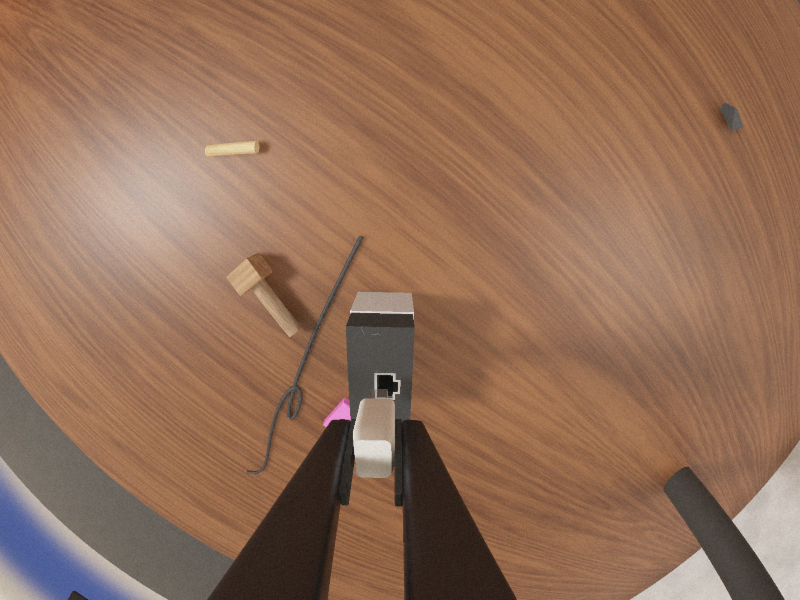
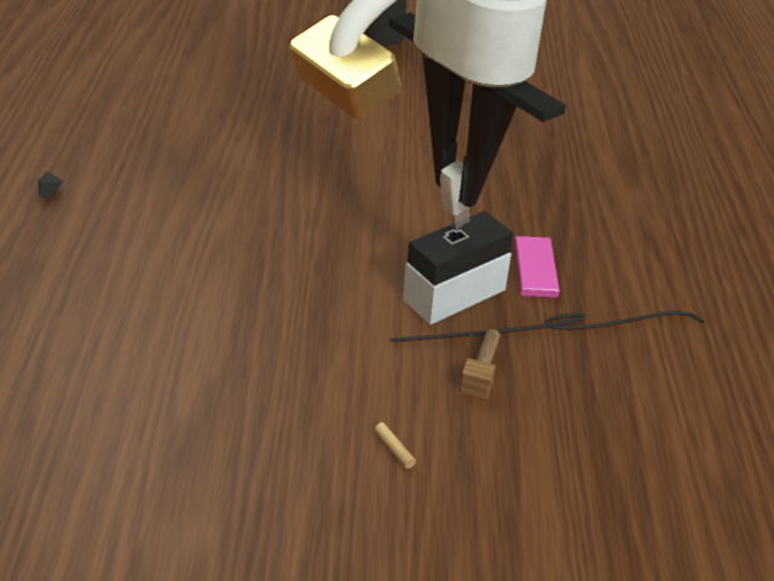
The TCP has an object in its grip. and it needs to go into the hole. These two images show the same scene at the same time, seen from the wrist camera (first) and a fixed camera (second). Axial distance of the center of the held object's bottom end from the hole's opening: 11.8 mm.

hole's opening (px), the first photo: [384, 386]
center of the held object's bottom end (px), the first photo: [379, 401]
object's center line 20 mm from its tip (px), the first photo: [377, 423]
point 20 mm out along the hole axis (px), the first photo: [383, 413]
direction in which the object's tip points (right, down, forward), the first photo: [-0.01, -0.11, 0.99]
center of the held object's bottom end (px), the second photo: [459, 223]
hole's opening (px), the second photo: [456, 236]
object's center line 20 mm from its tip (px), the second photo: [457, 199]
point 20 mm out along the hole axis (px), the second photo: [459, 211]
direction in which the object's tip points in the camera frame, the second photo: [0.12, 0.68, 0.73]
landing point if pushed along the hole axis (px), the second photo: [457, 238]
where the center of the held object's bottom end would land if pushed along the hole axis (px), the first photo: [380, 386]

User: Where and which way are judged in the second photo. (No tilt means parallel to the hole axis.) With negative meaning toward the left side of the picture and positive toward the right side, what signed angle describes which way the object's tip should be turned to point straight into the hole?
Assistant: -9°

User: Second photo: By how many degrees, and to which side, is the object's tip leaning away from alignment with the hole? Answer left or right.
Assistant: 9 degrees, right

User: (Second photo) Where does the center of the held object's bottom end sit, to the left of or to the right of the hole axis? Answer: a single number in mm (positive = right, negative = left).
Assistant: +1

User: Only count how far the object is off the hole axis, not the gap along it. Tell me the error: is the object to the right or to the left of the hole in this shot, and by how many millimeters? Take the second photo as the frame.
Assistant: To the right, 1 millimeter

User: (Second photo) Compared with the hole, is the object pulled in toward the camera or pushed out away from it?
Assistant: Pulled in

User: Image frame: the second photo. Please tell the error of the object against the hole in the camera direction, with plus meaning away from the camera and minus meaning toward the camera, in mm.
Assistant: -1 mm

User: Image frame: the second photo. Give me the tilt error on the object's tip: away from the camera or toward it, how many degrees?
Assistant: Away from the camera, 8°

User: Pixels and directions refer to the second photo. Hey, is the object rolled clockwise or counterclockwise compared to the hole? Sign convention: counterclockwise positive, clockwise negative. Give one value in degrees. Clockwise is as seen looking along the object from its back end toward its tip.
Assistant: +2

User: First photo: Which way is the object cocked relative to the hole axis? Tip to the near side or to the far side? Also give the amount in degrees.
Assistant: 12 degrees to the far side

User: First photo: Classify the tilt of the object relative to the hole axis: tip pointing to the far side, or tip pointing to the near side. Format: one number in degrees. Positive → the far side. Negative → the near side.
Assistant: +12
